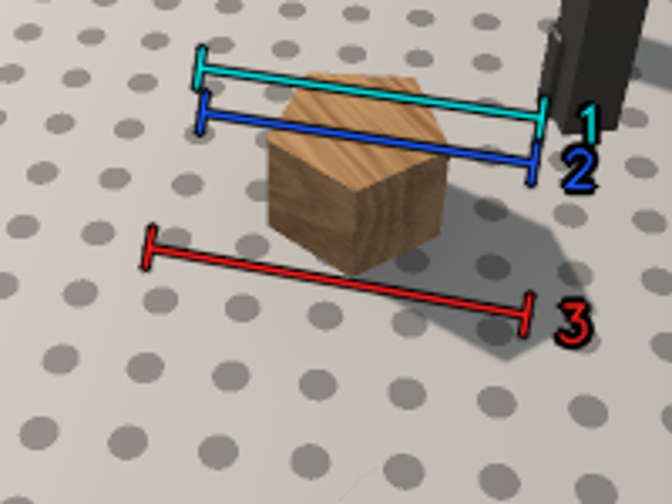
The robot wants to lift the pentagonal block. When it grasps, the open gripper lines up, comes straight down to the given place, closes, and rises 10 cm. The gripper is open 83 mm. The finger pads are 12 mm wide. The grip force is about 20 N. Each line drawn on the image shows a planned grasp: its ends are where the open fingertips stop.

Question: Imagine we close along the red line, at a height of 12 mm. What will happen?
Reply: The fingers miss it, and close on air.
